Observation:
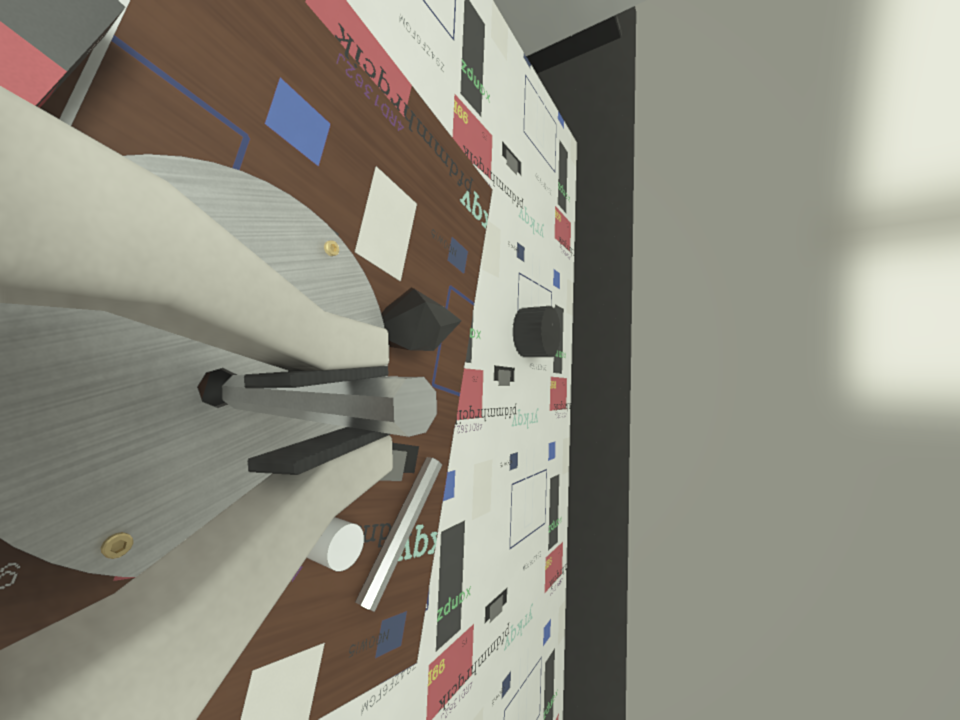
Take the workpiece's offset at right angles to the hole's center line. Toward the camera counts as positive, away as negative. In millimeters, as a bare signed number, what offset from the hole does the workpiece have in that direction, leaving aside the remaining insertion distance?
-2.9
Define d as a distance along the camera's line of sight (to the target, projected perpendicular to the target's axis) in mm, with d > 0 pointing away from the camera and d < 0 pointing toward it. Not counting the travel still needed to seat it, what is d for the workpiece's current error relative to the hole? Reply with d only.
2.9
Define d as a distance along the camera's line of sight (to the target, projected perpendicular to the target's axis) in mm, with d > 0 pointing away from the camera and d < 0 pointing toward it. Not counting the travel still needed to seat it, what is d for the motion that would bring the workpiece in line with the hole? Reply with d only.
-2.9
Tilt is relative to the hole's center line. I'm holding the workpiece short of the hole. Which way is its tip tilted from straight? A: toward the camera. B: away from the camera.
B
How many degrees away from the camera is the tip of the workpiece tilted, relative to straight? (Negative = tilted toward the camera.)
6°
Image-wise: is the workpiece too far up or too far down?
Too far down
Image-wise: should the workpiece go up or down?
Up
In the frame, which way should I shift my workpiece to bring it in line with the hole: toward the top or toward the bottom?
top
